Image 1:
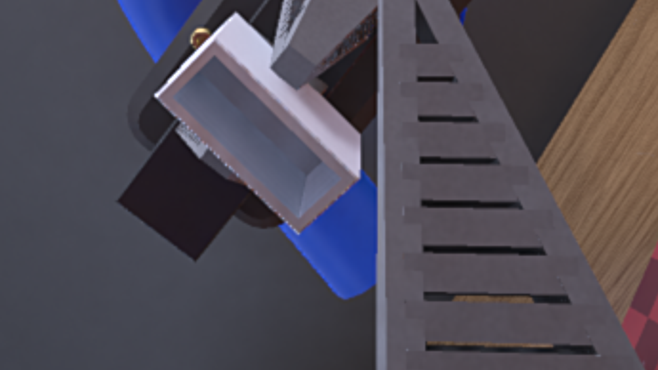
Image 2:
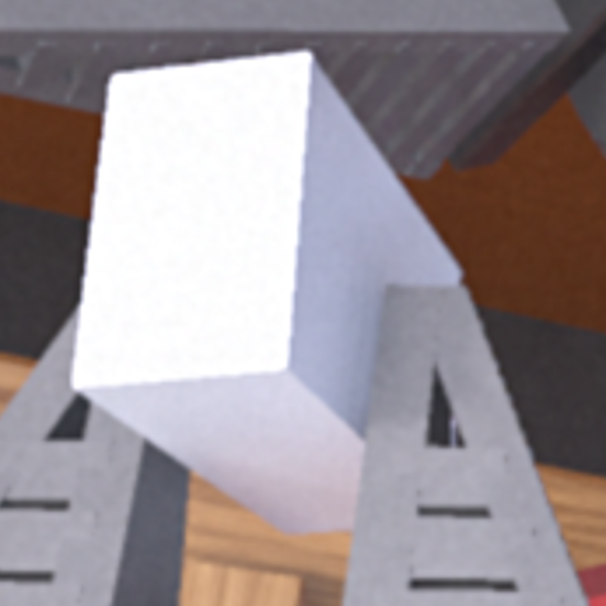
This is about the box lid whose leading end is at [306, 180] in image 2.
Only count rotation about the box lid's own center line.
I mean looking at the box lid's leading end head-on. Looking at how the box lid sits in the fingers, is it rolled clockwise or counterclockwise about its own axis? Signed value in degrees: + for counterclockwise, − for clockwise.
-8
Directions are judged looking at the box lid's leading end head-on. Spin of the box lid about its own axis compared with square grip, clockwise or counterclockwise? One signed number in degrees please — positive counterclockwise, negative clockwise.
-8
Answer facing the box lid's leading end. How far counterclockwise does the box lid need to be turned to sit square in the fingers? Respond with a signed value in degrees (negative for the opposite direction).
+8
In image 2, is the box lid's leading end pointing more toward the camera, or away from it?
away
